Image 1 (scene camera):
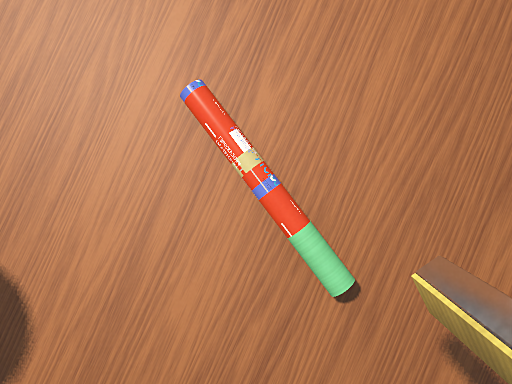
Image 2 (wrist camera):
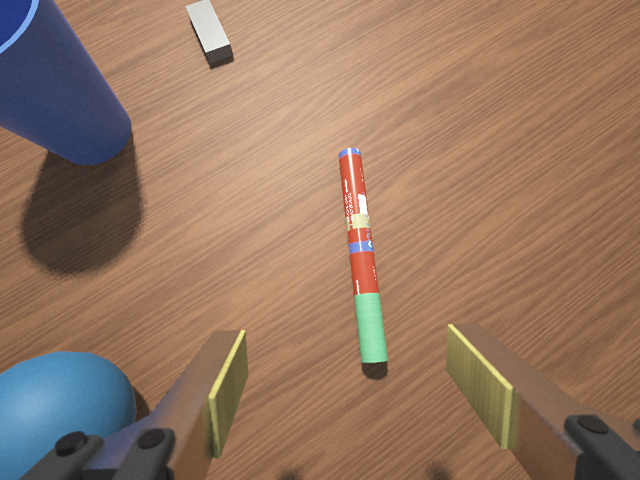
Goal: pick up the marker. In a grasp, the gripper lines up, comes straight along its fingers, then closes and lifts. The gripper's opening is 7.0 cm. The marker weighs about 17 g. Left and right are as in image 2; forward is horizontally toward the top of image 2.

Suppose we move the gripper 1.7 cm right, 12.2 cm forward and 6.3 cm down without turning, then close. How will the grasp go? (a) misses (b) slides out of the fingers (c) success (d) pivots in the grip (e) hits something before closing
a

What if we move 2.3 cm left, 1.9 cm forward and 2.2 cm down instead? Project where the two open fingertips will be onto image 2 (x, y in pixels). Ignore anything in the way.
(206, 302) and (369, 298)

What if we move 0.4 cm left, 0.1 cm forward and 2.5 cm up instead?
(213, 354) and (464, 347)
